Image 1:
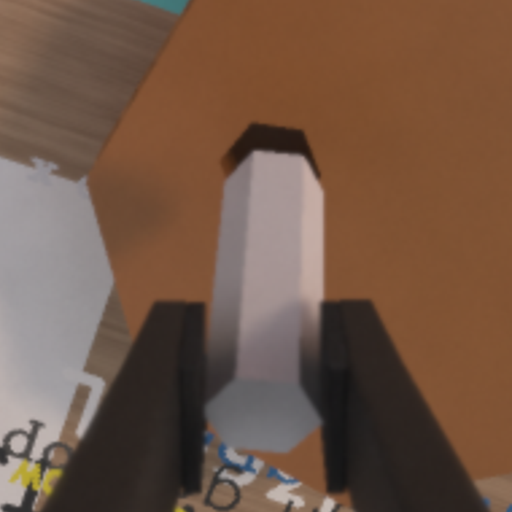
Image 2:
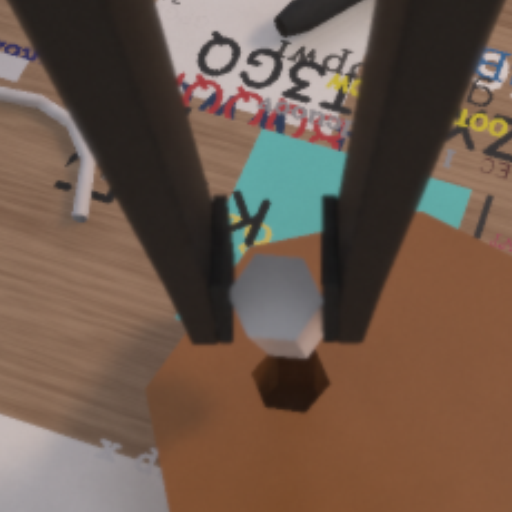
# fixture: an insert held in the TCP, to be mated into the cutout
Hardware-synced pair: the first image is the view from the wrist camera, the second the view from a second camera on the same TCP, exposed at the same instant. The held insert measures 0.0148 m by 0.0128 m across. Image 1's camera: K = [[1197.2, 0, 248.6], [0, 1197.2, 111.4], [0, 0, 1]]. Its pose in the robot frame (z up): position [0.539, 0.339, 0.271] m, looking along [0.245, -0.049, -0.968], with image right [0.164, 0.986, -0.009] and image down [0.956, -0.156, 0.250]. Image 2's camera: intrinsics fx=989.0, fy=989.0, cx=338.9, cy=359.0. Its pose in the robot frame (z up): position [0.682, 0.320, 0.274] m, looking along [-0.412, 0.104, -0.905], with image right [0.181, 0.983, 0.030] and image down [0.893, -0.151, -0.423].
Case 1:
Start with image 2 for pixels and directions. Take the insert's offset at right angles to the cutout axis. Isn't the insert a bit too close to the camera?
No

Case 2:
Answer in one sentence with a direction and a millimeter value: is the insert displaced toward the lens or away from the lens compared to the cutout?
It is displaced 3.1 mm away from the lens.

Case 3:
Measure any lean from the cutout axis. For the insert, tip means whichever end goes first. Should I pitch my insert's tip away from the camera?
No.

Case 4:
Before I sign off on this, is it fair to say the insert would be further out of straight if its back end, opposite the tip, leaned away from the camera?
No

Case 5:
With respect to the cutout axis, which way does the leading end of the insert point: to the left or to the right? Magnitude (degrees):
3 degrees right

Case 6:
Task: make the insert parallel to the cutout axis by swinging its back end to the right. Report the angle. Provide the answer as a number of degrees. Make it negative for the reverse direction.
+3
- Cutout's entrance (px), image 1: [270, 168]
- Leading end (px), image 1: [274, 186]
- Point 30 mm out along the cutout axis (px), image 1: [272, 231]
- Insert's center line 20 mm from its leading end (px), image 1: [269, 280]
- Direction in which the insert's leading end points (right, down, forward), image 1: [0.05, -0.59, 0.81]
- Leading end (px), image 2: [291, 324]
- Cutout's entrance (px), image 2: [290, 378]
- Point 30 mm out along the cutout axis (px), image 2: [288, 312]
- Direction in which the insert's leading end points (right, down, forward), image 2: [0.01, 0.06, 1.00]
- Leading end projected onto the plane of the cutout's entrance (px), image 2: [292, 365]
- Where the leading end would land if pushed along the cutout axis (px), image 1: [272, 150]

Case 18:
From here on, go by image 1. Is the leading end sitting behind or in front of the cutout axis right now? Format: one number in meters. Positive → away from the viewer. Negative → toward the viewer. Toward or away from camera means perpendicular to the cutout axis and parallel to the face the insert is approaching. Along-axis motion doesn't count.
-0.0031
